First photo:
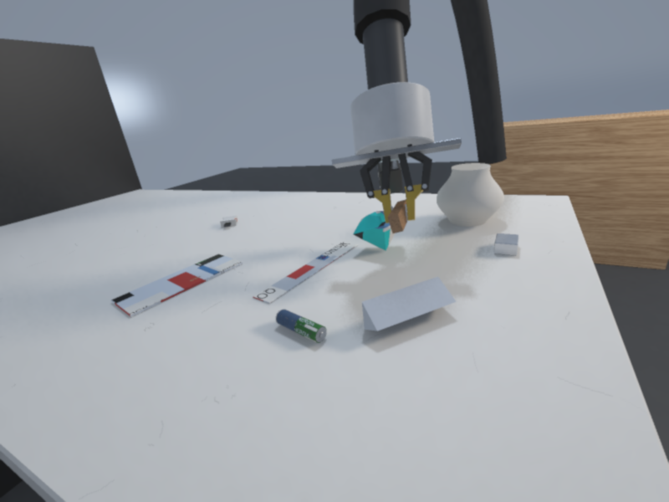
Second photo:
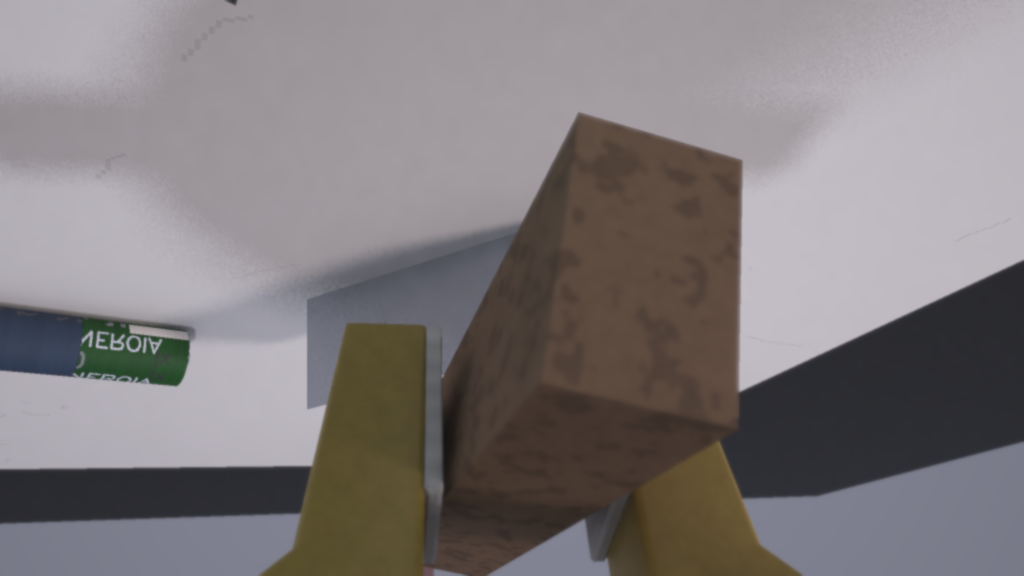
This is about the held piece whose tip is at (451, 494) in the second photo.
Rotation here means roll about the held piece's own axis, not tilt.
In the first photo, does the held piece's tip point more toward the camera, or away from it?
toward
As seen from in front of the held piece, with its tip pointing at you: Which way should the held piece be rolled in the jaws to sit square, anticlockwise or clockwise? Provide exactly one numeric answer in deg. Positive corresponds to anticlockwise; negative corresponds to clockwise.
-10
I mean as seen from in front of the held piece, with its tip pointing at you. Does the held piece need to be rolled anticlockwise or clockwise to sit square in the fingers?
clockwise
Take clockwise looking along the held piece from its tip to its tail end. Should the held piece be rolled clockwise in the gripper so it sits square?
yes
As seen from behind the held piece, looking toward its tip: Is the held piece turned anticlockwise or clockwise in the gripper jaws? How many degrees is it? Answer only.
10° clockwise
